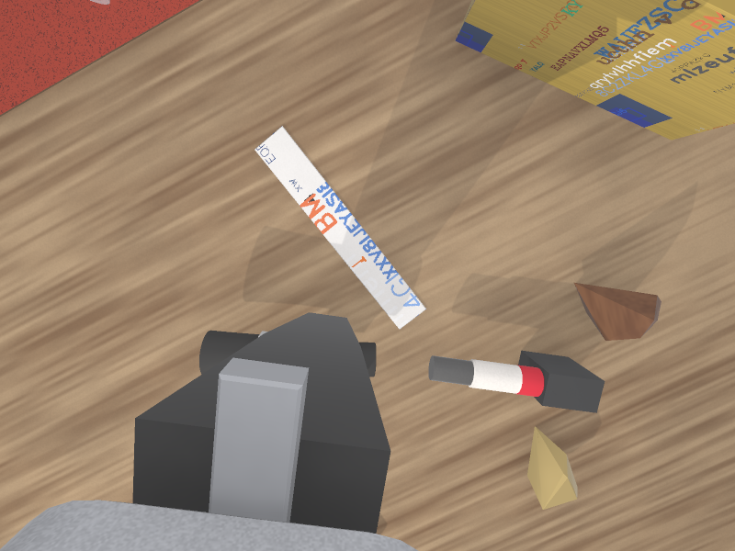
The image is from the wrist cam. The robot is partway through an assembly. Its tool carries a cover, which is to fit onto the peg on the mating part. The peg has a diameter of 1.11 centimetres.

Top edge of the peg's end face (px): (432, 355)
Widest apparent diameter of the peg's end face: 25 px
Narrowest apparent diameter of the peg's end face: 6 px
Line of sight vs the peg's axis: 76.8°
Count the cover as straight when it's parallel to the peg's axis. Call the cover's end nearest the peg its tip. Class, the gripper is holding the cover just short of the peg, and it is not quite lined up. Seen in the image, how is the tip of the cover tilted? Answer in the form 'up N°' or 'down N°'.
up 5.3°
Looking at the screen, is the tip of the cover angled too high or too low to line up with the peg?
Too high
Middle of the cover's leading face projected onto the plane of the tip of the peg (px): (431, 367)
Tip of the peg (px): (431, 367)
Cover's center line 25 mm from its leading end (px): (319, 357)
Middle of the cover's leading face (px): (374, 359)
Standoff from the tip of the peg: 26.4 mm
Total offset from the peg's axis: 0.1 mm
